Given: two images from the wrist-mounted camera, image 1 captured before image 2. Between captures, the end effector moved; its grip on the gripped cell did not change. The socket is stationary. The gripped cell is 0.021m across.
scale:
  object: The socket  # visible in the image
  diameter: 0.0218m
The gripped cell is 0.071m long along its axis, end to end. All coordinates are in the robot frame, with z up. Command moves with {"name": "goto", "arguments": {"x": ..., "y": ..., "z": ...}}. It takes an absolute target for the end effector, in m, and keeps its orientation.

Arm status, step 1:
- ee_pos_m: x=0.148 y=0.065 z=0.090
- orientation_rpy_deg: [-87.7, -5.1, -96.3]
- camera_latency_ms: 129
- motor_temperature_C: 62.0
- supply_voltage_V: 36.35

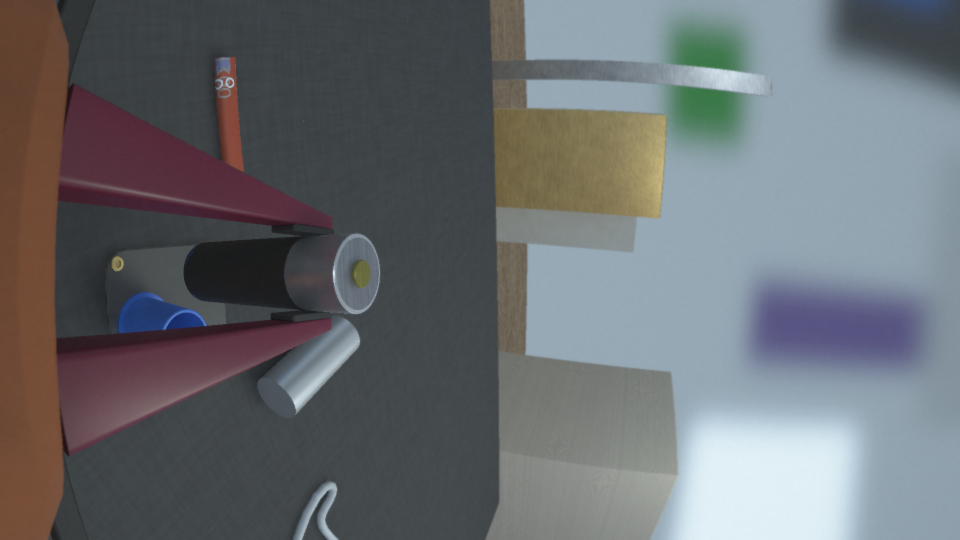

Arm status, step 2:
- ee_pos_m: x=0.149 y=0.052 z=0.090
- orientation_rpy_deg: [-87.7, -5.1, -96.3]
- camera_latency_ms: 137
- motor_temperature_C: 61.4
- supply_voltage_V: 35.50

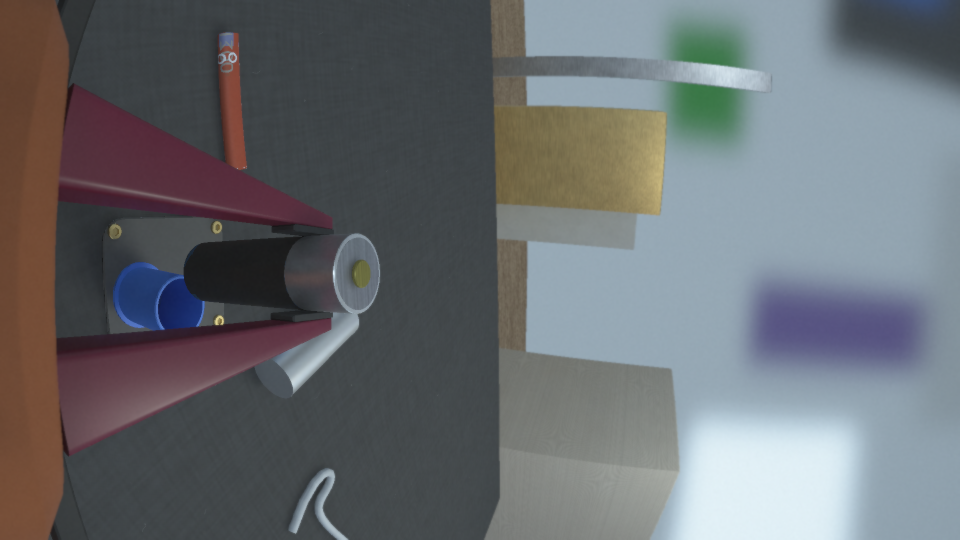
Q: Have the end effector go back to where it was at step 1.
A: {"name": "goto", "arguments": {"x": 0.148, "y": 0.065, "z": 0.090}}
